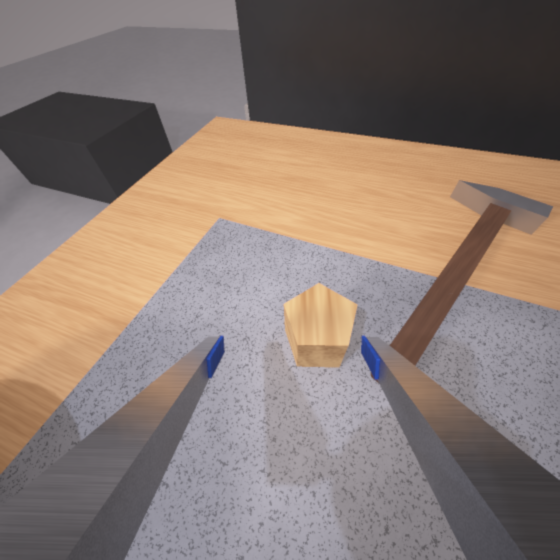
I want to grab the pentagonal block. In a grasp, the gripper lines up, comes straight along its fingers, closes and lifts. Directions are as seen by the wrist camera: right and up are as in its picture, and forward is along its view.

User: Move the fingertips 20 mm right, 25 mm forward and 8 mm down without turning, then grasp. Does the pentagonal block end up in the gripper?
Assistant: No.

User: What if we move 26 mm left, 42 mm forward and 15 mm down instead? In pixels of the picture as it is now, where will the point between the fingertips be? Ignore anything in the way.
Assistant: [251, 351]

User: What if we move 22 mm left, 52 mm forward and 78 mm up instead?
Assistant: [258, 221]

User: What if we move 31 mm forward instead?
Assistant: [289, 332]

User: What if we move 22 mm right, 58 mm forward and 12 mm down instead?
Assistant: [317, 340]

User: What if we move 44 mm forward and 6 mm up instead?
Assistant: [289, 320]

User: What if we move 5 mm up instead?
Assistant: [292, 334]

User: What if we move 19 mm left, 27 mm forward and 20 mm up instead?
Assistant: [260, 303]

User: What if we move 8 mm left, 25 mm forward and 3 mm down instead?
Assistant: [277, 339]
